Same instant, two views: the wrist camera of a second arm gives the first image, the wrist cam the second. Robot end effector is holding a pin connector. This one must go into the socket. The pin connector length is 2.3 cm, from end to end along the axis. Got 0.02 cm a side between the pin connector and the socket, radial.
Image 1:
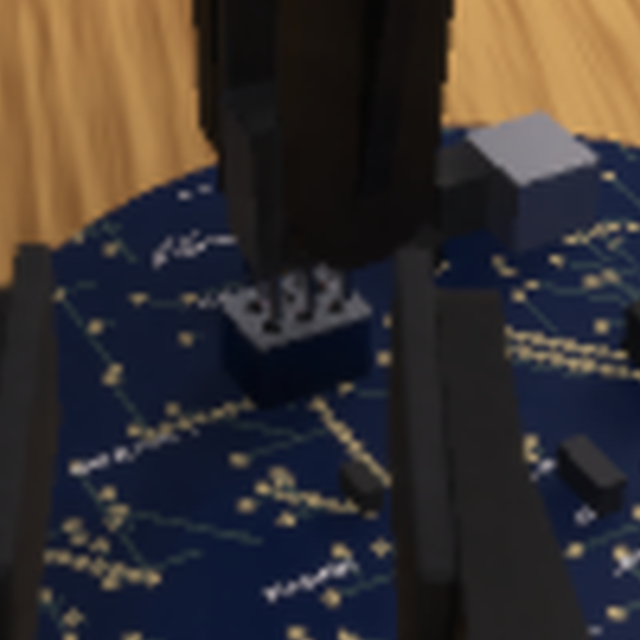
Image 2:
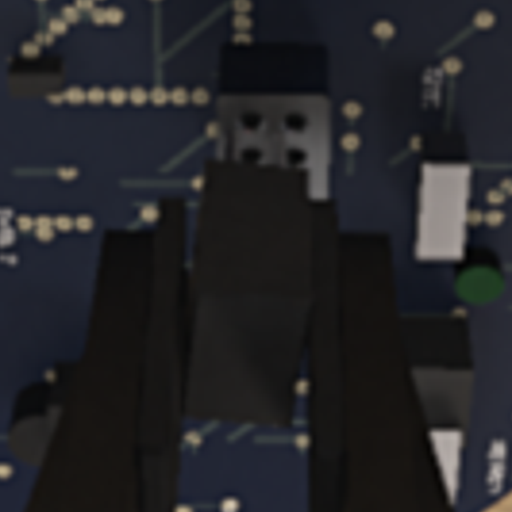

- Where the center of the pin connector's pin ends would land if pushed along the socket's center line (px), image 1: (304, 316)
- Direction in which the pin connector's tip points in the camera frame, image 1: [0.06, 0.85, 0.52]
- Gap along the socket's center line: 2.3 mm
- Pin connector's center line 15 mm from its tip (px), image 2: (246, 290)
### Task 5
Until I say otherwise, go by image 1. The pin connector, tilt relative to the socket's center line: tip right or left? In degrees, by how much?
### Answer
Right, 4°
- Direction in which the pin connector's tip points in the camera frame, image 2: [0.01, -0.48, 0.88]
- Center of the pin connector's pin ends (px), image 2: (250, 175)
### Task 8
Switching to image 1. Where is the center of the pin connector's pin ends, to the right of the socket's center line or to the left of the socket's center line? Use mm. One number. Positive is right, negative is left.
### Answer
0.9
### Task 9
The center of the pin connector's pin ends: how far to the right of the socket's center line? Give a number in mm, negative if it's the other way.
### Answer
0.9
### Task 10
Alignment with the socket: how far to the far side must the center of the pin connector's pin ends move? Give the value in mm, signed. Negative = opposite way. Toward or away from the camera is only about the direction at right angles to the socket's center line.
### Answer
1.6
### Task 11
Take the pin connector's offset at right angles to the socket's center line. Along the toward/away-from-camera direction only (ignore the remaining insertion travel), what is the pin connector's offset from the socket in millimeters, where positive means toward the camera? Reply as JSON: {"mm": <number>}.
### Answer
{"mm": 1.6}
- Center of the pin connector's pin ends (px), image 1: (304, 297)
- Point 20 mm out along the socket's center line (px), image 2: (270, 328)
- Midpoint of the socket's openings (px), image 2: (272, 158)
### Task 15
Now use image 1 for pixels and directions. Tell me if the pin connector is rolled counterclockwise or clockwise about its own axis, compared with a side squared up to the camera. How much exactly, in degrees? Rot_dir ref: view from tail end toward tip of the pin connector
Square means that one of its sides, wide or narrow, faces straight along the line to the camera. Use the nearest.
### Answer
Can't tell exactly from this view: somewhere between 9° counterclockwise and 38° counterclockwise. I'd look again from closer, or from another side.
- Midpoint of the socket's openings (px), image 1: (295, 306)
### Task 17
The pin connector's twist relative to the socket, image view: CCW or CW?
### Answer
CW
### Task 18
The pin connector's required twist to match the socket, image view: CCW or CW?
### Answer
CCW
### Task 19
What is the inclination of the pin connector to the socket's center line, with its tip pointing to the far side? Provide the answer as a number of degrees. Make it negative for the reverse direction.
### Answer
2
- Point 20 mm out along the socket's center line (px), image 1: (298, 132)
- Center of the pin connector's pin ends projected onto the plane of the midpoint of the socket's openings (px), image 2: (250, 157)
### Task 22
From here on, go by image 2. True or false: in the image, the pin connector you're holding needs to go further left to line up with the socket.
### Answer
False
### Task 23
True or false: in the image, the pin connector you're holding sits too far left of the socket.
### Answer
True
